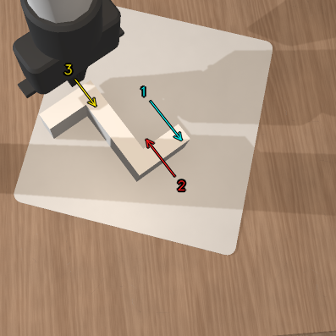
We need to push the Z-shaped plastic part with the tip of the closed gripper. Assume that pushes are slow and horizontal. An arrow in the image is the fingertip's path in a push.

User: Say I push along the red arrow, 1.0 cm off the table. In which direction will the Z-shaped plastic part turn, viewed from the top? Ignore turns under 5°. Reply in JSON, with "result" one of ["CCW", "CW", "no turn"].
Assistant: {"result": "CCW"}

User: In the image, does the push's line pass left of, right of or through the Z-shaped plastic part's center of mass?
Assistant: Right of it

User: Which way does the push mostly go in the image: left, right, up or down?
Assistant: up
